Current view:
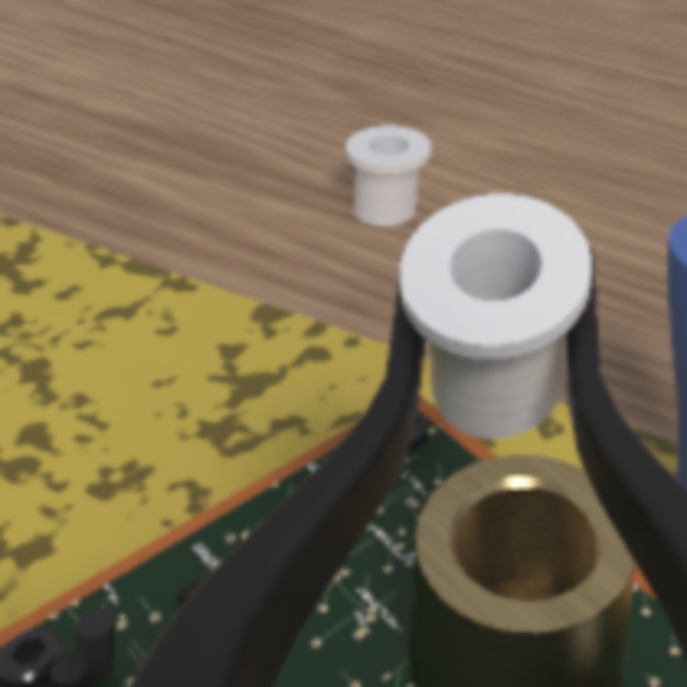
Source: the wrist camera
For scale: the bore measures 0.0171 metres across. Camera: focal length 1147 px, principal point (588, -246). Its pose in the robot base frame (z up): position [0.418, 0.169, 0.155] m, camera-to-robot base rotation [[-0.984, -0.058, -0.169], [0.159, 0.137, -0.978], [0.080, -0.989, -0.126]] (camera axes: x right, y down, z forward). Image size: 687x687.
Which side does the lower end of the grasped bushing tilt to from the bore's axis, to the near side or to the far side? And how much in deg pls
Far side, 15 deg

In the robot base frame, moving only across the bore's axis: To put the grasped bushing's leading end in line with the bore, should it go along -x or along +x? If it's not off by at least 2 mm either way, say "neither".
-x

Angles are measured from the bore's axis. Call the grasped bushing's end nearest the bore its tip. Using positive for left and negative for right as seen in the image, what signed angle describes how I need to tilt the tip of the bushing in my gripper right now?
4°

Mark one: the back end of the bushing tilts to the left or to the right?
left

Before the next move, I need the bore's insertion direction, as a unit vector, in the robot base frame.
[0.00, 0.00, -1.00]

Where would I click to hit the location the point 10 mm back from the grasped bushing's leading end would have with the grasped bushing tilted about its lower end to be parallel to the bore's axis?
(504, 296)

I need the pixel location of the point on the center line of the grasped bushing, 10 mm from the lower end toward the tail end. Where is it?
(497, 312)

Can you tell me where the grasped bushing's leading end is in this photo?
(498, 376)

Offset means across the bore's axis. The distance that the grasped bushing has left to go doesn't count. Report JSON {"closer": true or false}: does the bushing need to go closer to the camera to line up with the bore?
{"closer": false}

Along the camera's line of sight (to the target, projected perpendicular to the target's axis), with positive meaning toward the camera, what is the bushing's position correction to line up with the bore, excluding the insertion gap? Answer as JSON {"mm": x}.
{"mm": -2}

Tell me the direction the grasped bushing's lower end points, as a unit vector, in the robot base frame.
[-0.10, -0.24, -0.97]

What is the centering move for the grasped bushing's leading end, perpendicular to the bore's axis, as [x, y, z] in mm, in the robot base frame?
[-5.1, -1.1, 0.0]

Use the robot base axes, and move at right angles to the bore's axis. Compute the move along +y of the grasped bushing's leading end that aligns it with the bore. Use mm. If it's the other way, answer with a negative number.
-1

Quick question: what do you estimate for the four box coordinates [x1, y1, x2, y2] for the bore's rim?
[455, 481, 597, 595]

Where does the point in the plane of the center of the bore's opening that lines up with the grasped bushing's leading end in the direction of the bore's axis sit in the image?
(485, 545)

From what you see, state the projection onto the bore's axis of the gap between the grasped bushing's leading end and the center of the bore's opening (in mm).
22 mm

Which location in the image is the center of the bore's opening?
(526, 535)

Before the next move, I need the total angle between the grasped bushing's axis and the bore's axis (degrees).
15 deg
